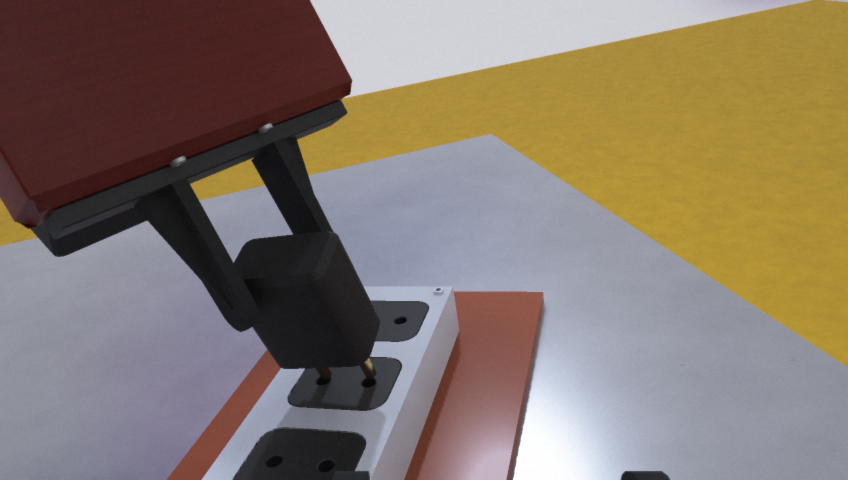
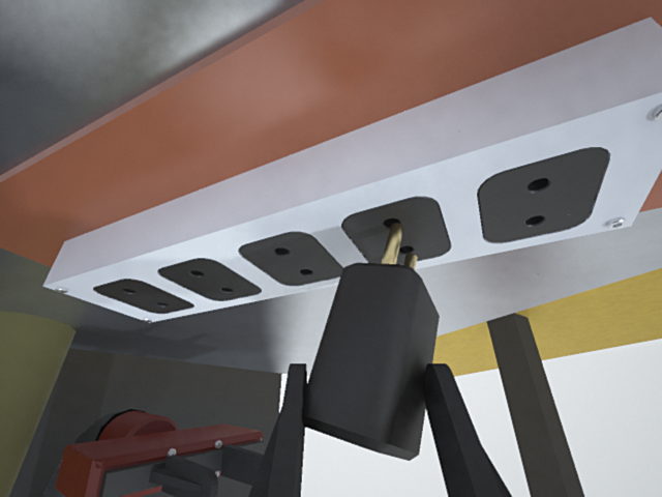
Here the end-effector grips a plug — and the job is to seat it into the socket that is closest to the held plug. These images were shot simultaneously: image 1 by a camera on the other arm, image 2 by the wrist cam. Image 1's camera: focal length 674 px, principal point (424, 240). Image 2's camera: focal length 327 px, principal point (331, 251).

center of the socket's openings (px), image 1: (345, 381)
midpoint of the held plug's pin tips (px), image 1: (348, 375)
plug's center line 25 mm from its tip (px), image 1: (324, 333)
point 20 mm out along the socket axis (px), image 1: (335, 338)
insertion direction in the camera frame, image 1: [0.15, 0.90, 0.42]
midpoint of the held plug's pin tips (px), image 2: (405, 241)
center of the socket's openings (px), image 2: (399, 237)
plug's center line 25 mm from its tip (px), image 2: (390, 306)
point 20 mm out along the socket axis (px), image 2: (405, 289)
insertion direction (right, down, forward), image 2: [0.00, -0.86, 0.51]
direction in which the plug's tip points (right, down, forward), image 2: [0.29, -0.85, 0.45]
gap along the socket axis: 1 mm
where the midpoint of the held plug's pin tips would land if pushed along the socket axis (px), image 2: (404, 238)
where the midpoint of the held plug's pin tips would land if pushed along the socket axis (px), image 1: (349, 378)
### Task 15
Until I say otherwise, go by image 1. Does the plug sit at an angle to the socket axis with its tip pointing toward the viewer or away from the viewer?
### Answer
away
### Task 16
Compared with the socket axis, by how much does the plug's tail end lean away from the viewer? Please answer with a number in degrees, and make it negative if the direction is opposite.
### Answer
-12
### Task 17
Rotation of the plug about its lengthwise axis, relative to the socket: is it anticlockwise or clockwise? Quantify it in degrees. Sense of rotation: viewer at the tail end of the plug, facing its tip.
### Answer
1° anticlockwise
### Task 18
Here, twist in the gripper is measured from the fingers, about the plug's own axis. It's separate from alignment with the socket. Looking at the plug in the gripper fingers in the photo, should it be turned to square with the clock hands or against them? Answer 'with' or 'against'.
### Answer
with
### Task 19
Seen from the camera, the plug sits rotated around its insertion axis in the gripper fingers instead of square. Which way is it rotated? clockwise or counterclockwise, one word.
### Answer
counterclockwise
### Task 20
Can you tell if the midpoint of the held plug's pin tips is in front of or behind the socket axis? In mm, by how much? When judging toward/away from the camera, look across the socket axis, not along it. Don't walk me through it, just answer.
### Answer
1 mm behind
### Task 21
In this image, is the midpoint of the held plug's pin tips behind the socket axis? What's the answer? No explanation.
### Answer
yes
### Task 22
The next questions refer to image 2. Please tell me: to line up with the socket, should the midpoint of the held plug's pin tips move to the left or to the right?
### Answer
left
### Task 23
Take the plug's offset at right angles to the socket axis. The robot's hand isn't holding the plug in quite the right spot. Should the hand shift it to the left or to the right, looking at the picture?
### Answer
It should shift it to the left.
